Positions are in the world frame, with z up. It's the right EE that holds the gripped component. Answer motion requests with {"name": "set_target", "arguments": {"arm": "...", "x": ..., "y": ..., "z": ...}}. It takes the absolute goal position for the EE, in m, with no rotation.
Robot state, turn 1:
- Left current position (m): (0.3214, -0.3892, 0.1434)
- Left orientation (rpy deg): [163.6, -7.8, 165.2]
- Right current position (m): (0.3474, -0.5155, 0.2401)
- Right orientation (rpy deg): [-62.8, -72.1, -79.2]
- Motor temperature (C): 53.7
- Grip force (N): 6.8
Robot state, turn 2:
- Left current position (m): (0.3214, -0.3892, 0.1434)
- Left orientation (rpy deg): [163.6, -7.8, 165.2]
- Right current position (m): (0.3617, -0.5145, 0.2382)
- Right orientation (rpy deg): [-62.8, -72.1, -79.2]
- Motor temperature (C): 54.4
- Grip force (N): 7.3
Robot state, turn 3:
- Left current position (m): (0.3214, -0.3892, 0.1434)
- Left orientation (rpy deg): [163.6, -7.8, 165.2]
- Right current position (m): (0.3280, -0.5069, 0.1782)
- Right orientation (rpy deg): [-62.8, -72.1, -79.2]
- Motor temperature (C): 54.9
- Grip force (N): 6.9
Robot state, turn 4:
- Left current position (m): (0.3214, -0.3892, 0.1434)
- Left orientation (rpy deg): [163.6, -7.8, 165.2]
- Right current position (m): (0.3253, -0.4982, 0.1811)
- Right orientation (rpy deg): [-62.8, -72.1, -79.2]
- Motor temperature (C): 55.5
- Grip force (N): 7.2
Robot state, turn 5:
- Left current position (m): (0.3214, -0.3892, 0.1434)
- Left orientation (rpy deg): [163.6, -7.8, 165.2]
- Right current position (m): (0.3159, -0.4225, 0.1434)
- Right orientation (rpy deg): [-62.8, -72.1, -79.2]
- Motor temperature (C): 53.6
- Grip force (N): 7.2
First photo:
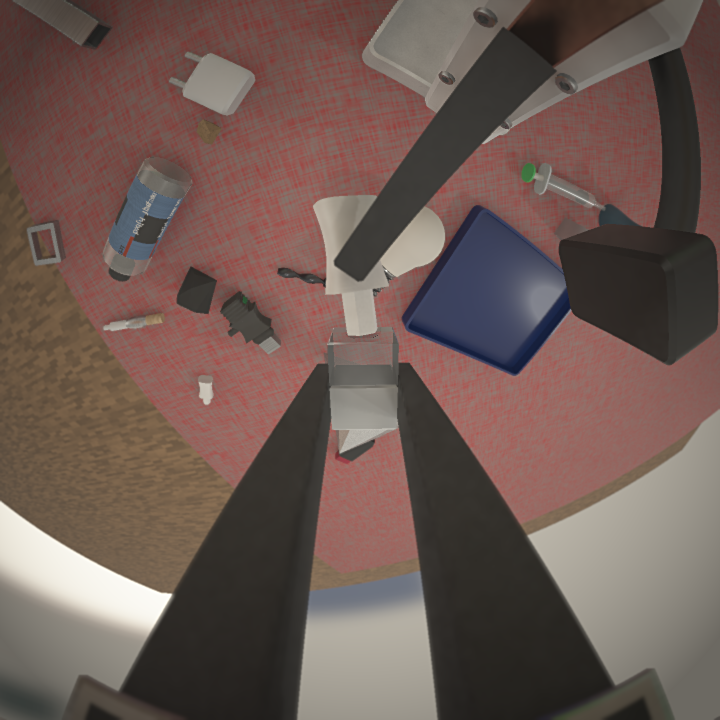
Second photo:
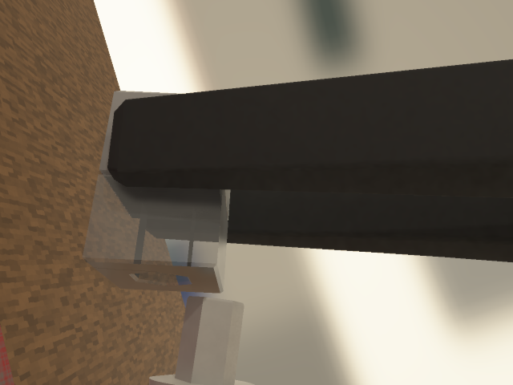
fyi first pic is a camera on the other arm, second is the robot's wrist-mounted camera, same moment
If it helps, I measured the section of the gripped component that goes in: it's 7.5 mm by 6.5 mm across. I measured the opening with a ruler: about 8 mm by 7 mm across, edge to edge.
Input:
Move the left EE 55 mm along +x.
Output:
{"name": "set_target", "arguments": {"arm": "left", "x": 0.3764, "y": -0.3892, "z": 0.1434}}
